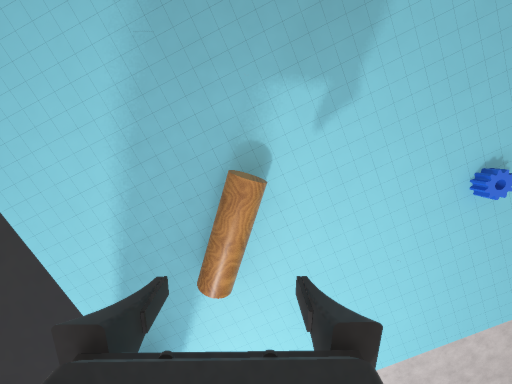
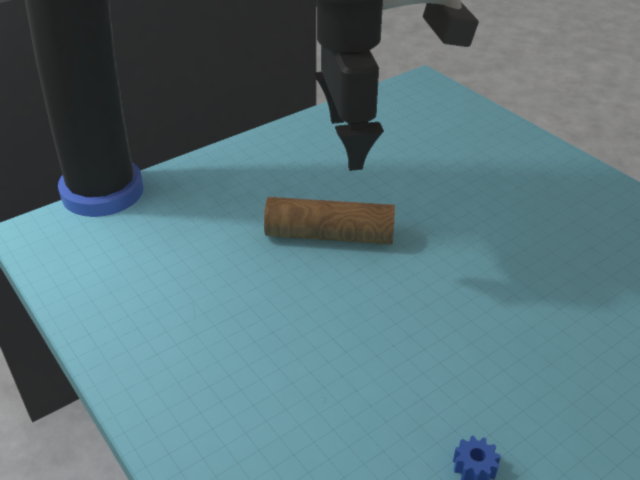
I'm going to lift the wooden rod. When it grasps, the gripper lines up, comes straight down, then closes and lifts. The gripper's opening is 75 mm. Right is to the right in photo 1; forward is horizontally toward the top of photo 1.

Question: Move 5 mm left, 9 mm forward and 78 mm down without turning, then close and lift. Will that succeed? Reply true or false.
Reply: false

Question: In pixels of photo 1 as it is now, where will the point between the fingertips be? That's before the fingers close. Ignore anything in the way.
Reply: [233, 222]
